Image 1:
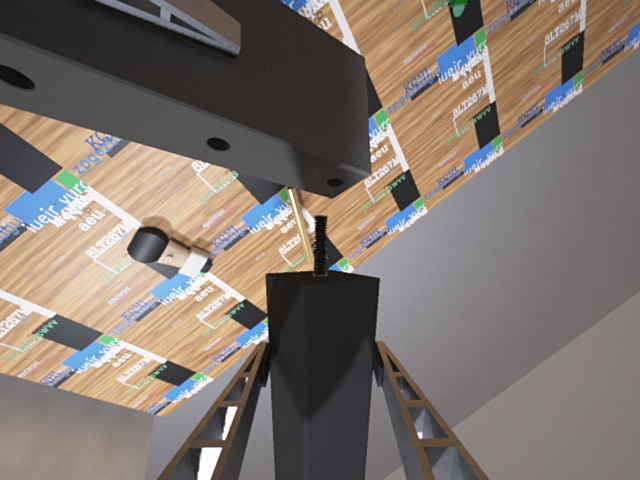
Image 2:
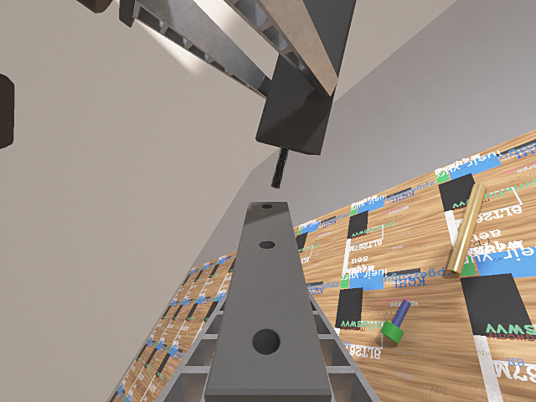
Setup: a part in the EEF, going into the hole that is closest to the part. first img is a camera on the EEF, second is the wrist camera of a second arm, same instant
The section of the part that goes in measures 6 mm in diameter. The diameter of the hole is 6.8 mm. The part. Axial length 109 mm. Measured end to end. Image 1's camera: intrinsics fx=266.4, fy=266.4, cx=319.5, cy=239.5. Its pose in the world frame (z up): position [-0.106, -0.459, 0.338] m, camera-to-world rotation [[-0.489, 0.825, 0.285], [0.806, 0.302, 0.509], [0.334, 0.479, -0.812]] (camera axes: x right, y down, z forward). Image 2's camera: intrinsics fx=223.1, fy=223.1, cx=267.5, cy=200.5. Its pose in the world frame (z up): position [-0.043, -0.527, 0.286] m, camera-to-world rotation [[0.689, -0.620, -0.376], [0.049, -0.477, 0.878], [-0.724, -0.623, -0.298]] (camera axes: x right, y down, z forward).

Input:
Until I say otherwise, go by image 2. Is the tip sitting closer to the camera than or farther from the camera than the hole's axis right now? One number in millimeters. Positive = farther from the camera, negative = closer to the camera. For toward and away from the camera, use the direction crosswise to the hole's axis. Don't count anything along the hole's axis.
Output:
-3.6
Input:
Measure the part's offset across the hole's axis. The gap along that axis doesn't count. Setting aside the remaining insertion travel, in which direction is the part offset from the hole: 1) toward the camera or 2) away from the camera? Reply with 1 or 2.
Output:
1
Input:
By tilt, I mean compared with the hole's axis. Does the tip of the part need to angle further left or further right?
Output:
Further right
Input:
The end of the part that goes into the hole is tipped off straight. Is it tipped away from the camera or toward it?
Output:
toward
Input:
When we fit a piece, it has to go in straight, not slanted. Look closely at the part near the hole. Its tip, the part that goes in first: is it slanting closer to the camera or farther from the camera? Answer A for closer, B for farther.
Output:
A
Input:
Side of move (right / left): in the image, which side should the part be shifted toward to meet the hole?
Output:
Left
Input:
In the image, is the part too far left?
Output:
No
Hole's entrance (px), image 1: (334, 183)
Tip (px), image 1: (320, 215)
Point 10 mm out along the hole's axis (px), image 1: (335, 206)
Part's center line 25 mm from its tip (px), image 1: (320, 280)
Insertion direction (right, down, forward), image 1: [0.00, -0.96, 0.28]
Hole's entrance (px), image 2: (267, 206)
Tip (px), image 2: (274, 187)
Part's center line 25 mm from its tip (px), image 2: (286, 144)
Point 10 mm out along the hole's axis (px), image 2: (267, 190)
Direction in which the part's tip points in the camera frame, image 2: [-0.24, 0.95, 0.20]
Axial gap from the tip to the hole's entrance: 13.2 mm
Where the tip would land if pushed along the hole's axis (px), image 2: (274, 208)
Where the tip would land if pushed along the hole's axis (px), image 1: (320, 185)
